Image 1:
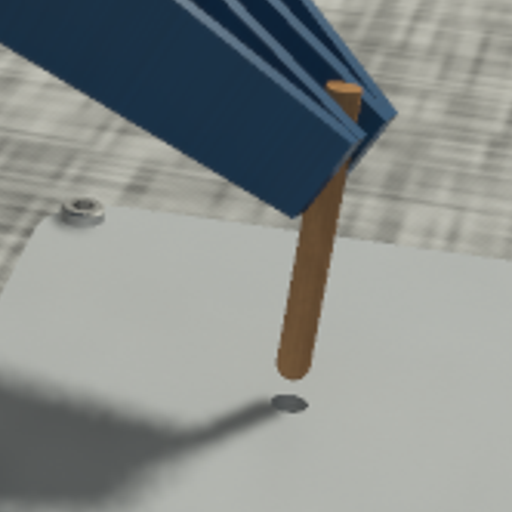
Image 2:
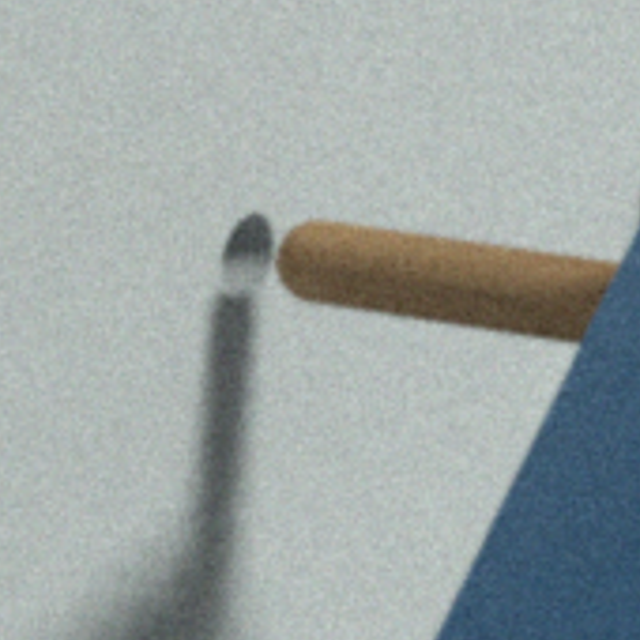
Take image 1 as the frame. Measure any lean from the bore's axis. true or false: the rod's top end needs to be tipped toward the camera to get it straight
true
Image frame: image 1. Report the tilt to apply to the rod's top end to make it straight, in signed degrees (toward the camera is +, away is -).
+4.9°
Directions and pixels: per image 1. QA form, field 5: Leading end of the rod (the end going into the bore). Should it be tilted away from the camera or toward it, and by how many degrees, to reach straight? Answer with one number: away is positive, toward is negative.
4.9°
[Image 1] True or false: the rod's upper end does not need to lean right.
true
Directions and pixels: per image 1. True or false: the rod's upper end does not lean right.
false
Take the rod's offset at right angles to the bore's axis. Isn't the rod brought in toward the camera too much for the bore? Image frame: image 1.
No
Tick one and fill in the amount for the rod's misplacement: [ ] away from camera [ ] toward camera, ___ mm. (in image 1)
Away from camera, 1.2 mm
